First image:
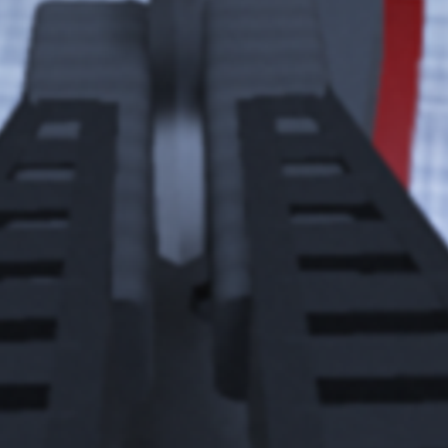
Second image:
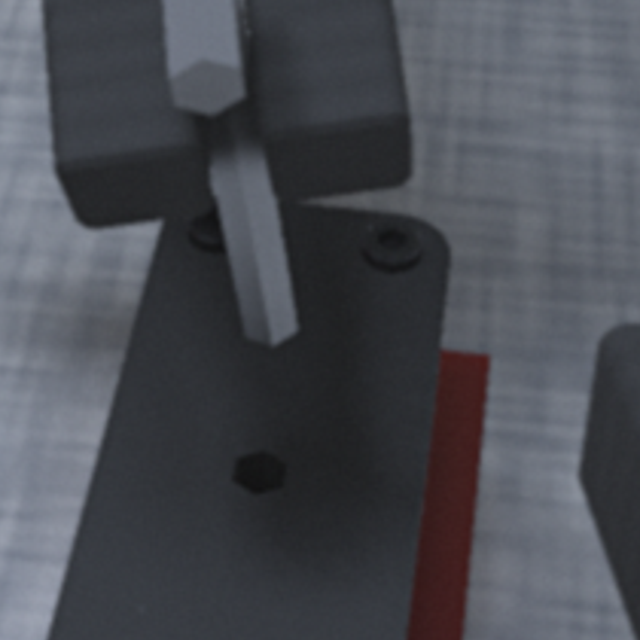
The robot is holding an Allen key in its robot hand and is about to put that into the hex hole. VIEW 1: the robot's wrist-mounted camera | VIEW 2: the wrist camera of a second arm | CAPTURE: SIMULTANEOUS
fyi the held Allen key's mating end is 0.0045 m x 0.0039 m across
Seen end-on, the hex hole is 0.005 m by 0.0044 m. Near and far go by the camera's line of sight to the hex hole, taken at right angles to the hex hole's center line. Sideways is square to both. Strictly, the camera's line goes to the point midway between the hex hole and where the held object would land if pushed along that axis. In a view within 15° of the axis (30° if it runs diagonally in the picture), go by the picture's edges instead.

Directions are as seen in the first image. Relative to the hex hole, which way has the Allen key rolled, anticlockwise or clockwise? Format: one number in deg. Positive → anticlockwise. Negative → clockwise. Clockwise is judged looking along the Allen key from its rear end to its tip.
13

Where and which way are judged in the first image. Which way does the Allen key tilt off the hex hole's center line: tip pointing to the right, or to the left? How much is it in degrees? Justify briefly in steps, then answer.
Tip at (180, 244)
30 mm back along its center line: (176, 54)
If it were straight, that would be at (122, 99)
The difference has a component of 66.9 px to the right
At about 13.17 px/mm, that's 66.9 / 13.17 = 5.1 mm
Its rear end leans asin(5.1 / 30) = 10° that way, so its tip points to the left
=> left, 10°

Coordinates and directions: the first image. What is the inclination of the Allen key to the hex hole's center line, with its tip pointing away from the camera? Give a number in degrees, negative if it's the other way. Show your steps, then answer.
Tip at (180, 244)
30 mm back along its center line: (176, 54)
If it were straight, that would be at (122, 99)
The difference has a component of 25.6 px further from the camera
At about 11.39 px/mm, that's 25.6 / 11.39 = 2.2 mm
Its rear end leans asin(2.2 / 30) = 4° that way, so its tip points nearer to the camera
=> -4
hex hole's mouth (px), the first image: (209, 300)
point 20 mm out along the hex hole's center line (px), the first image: (183, 232)
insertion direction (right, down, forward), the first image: [0.15, 0.55, 0.82]
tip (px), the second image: (270, 324)
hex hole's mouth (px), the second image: (259, 472)
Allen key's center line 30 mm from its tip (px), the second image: (219, 55)
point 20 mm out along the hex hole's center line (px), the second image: (262, 305)
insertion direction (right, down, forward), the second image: [0.05, 0.70, 0.71]
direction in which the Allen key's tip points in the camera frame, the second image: [0.18, 0.59, 0.78]
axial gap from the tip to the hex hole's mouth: 17.6 mm
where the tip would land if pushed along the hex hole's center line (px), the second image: (267, 469)
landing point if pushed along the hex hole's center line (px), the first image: (203, 303)

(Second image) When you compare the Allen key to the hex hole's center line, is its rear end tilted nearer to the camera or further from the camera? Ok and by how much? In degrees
nearer, 8°

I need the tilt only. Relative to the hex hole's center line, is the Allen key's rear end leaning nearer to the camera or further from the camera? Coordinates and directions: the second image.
nearer

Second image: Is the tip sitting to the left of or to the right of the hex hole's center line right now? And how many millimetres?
right, 0.7 mm

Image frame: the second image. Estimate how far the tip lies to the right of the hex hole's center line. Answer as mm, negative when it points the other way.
0.7
